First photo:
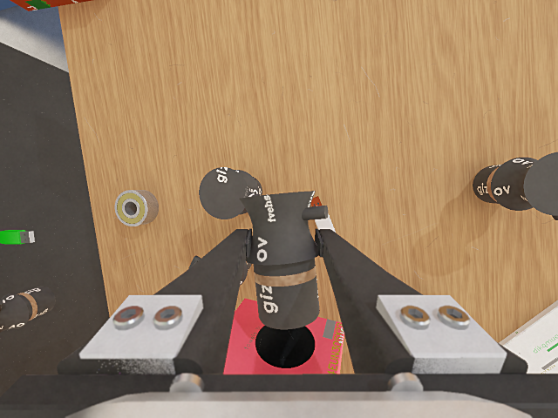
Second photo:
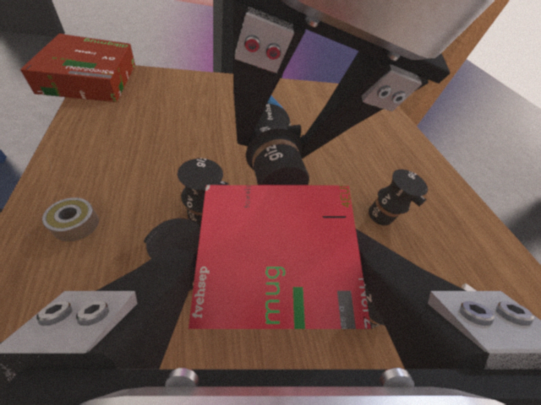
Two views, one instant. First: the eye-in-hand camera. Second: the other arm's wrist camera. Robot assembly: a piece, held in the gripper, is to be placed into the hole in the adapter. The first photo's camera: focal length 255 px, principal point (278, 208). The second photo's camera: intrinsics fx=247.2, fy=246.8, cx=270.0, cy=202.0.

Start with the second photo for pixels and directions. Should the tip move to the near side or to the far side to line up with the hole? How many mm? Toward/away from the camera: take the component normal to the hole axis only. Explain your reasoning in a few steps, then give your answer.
The second photo: tip at (284, 186), hole at (283, 210)
The first photo: tip at (289, 314), hole at (285, 341)
Let g be the gap along the axis, d the offset away from the second photo's camera, and s the offset to the right in the second photo
s ≈ 1.3 mm
In the second photo it looks 13.3 mm out along the axis: 0.92 g - 0.4 d = 13.3
In the first photo it looks 11.2 mm out along the axis: 0.69 g + 0.67 d - 0.27 s = 11.2
Solving: g = 15.2 mm, d = 1.6 mm
So: 1.6 mm to the near side
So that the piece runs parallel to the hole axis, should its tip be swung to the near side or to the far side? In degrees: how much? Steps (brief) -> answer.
Tip at (284, 186)
50 mm back along its center line: (267, 134)
If it were straight, that would be at (282, 117)
The difference has a component of 12.6 px to the far side
At about 1.06 px/mm, that's 12.6 / 1.06 = 11.9 mm
Its back end leans asin(11.9 / 50) = 14° that way, so its tip points to the near side
So: 14 degrees to the far side
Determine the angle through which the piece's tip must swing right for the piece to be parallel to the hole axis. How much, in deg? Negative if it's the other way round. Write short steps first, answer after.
Tip at (284, 186)
50 mm back along its center line: (267, 134)
If it were straight, that would be at (282, 117)
The difference has a component of 16.2 px left
At about 1.51 px/mm, that's 16.2 / 1.51 = 10.7 mm
Its back end leans asin(10.7 / 50) = 12° that way, so its tip points right
So: -12
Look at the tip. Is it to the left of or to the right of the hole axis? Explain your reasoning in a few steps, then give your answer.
Tip at (284, 186), hole at (283, 210)
Gap along the axis ≈ 15.2 mm
Pushed straight in, it lands at (285, 211)
Its miss has a component of 2.5 px right
Scale that way ≈ 1.9 px/mm
Offset = 2.5 / 1.9 = 1.3 mm
So: right
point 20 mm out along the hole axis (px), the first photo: (285, 307)
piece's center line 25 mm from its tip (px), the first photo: (284, 262)
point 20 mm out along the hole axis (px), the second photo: (282, 177)
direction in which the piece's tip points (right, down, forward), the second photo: [0.20, 0.75, -0.63]
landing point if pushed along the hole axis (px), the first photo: (288, 339)
